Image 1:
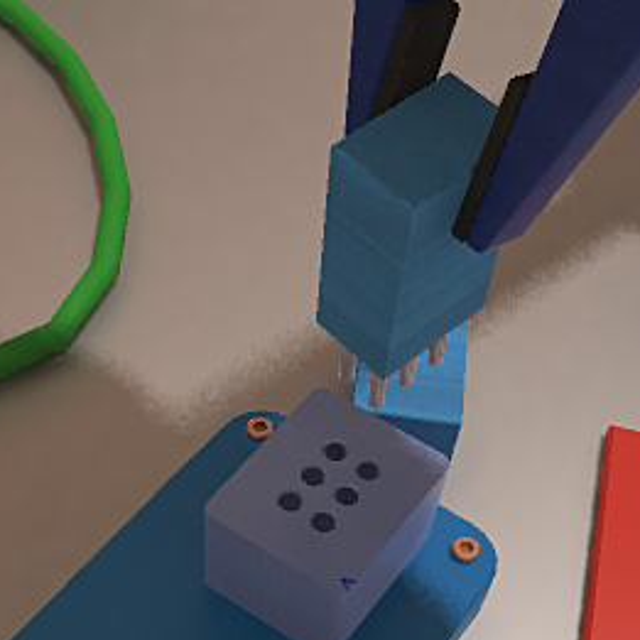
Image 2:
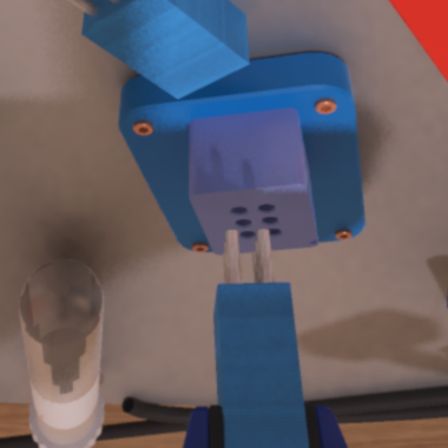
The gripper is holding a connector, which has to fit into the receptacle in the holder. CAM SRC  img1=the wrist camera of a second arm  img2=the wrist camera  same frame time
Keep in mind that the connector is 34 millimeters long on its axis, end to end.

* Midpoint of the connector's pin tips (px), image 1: [390, 368]
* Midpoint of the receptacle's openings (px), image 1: [330, 484]
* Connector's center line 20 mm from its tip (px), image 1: [412, 244]
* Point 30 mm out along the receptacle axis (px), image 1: [360, 301]
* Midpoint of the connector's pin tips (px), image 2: [245, 242]
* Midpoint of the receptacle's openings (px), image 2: [256, 222]
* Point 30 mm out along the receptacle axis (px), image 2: [268, 396]
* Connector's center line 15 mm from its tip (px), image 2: [252, 338]
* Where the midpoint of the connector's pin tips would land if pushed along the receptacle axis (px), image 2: [242, 190]
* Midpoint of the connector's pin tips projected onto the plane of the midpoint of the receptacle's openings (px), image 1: [379, 420]

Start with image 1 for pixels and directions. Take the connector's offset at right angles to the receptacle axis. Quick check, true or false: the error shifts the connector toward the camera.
False

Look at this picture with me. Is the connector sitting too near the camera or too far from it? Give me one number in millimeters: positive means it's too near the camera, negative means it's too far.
-11.9 mm

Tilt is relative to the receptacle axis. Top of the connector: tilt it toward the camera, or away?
Away

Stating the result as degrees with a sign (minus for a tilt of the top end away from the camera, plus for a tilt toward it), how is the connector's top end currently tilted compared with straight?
+4°

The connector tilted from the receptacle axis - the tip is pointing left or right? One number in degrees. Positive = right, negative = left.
1

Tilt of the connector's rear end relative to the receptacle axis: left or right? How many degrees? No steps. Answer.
1° left

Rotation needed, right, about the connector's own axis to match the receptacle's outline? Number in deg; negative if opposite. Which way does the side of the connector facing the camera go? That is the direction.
13

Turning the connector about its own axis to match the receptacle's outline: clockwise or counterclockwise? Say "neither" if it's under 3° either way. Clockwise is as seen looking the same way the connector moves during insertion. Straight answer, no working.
Counterclockwise
